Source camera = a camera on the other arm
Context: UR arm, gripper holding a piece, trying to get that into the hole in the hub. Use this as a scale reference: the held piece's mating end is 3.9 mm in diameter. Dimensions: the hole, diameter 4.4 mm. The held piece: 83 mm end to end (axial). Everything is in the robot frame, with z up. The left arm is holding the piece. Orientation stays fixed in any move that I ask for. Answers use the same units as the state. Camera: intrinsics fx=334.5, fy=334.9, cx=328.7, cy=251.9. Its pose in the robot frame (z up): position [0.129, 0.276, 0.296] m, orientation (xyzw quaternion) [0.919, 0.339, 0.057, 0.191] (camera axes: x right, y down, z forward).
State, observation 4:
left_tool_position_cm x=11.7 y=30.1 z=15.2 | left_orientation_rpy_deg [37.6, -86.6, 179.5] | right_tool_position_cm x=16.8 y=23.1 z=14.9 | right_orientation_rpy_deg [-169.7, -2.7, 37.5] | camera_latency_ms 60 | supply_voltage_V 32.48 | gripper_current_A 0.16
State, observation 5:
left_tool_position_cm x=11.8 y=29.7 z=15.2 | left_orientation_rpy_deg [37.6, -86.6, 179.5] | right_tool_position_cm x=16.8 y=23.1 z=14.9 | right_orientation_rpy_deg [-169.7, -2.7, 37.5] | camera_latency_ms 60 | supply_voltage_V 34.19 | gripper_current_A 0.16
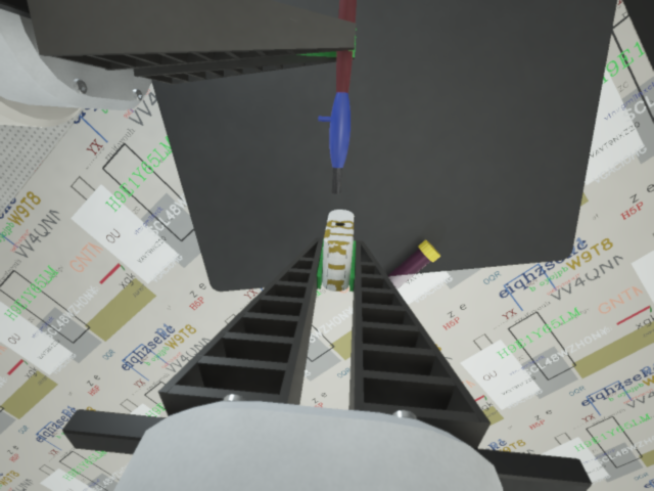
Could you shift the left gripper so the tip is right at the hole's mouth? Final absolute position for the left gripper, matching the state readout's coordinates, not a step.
x=12.7 y=28.9 z=15.7
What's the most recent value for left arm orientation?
[37.6, -86.6, 179.5]
